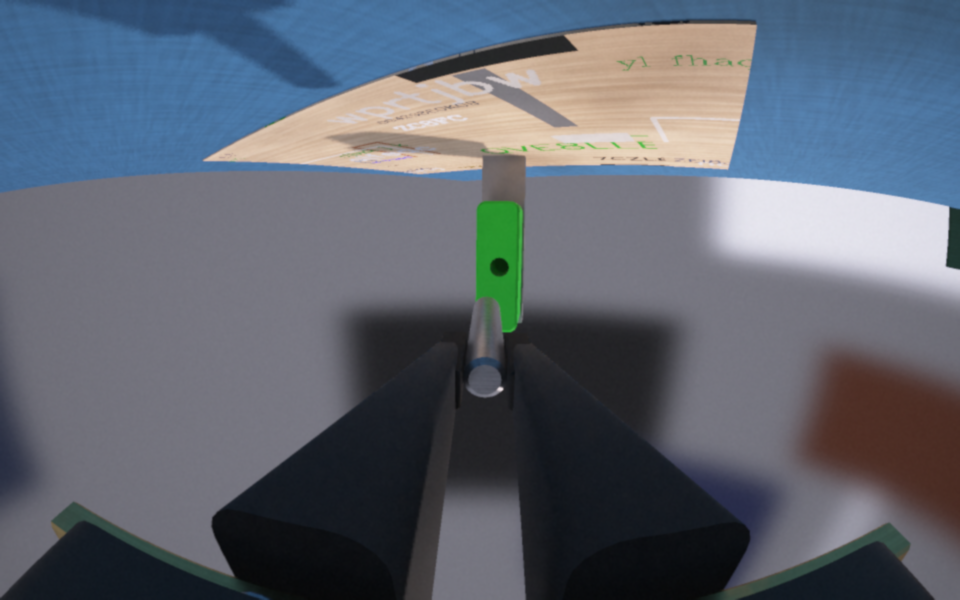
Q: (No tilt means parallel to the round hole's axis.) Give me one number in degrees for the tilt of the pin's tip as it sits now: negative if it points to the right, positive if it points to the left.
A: +8°
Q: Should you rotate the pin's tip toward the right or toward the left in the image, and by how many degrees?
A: Toward the right, 8°
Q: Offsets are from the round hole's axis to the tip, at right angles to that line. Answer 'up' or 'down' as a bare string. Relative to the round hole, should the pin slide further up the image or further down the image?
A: up
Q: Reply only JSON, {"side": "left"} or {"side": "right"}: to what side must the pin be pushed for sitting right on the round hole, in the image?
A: {"side": "left"}
